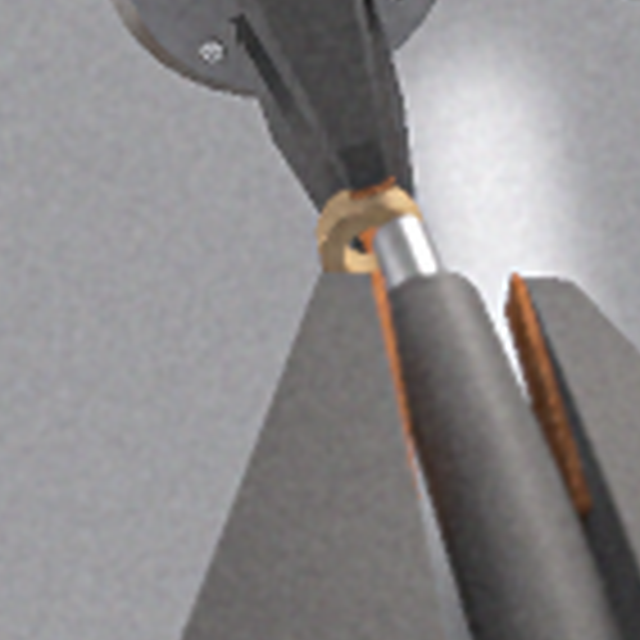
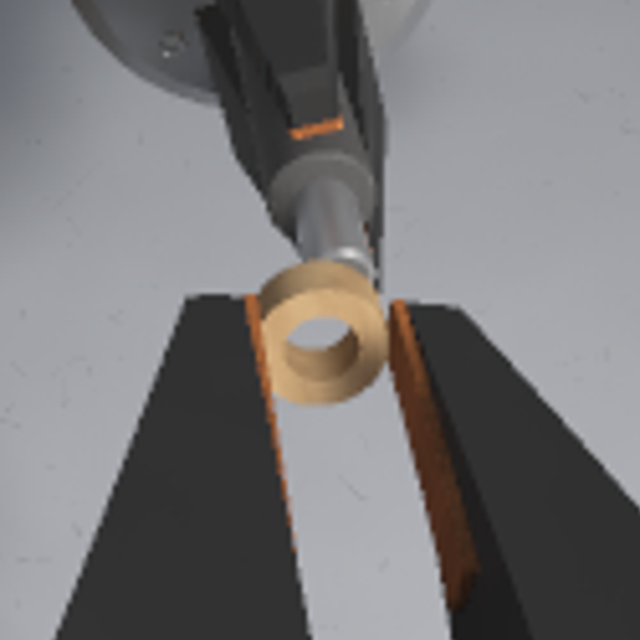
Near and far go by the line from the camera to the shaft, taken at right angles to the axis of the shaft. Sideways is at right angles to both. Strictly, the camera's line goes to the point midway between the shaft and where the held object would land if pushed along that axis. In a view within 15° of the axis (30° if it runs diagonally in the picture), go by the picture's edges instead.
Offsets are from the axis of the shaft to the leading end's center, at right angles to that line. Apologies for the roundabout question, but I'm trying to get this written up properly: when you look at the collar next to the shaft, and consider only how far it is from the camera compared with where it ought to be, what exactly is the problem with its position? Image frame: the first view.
It's too far from the camera
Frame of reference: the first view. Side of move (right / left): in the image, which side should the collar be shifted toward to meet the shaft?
Right
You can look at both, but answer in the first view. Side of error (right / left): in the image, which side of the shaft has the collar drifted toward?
Left
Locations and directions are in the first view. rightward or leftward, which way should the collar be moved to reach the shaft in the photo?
rightward
